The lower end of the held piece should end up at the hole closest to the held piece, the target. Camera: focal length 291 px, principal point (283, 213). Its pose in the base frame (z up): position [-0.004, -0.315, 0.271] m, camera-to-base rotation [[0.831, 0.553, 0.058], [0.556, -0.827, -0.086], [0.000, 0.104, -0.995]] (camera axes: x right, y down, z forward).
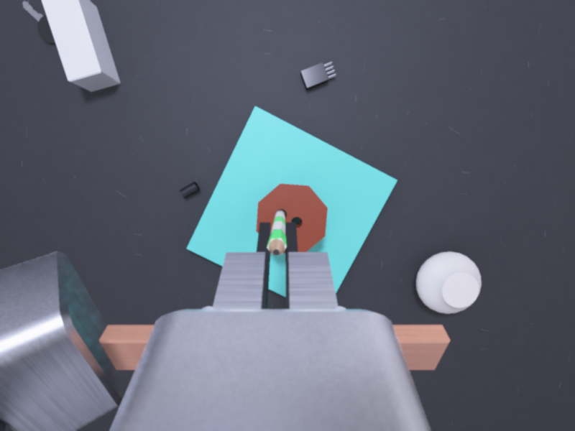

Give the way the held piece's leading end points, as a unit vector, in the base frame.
[0.00, -0.01, -1.00]
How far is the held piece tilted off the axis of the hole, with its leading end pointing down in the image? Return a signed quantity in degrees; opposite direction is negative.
0
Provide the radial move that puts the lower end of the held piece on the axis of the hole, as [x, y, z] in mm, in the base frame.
[0.9, 0.1, 0.0]
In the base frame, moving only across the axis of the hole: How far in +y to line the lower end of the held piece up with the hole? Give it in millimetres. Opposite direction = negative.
0.1
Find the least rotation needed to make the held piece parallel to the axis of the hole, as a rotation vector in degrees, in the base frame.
[0, 0, 0]
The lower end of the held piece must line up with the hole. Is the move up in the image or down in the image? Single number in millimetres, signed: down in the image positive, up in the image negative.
0.4
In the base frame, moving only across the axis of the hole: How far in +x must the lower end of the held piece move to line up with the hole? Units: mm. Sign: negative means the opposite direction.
0.9
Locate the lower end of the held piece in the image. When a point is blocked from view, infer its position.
(280, 214)
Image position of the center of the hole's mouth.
(281, 214)
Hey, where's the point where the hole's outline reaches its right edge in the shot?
(286, 214)
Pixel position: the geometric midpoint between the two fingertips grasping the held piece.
(278, 232)
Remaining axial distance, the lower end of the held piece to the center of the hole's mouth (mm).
Can't tell exactly when looking along the axis: about 0 to 7 mm. A side view would settle it.
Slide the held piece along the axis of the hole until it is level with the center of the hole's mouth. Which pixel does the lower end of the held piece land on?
(280, 214)
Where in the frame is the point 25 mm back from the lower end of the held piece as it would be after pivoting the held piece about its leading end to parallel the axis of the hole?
(279, 218)
